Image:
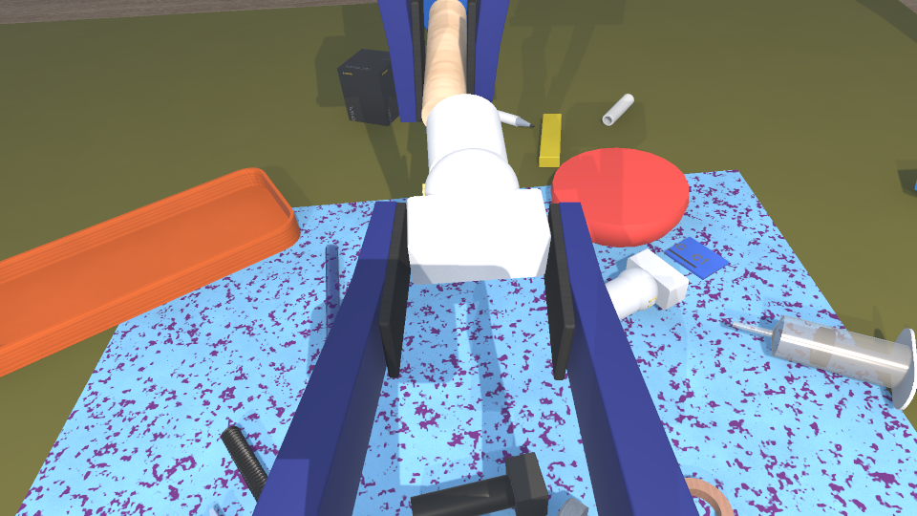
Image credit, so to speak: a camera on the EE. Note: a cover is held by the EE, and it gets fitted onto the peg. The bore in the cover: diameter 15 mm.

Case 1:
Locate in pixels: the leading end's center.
(463, 124)
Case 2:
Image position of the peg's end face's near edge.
(444, 97)
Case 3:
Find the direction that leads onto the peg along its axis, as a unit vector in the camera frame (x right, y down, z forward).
[0.01, -0.78, 0.63]
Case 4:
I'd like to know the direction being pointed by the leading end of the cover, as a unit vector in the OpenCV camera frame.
[-0.07, -0.79, 0.61]
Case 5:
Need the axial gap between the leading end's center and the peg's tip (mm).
3.6
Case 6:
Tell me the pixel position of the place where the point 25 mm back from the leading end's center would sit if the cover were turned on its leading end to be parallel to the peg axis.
(463, 181)
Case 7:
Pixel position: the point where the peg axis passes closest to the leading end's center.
(443, 123)
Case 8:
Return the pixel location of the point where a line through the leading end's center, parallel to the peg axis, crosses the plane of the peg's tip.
(463, 117)
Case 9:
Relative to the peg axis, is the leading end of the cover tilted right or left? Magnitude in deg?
4° left
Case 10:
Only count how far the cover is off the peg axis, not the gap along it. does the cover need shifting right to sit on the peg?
no
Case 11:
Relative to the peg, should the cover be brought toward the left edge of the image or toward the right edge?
It should be brought toward the left edge.
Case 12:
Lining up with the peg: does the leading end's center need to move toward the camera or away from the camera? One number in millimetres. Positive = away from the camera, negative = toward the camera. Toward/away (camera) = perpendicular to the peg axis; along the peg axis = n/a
-0.2
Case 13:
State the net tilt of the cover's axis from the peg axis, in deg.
5
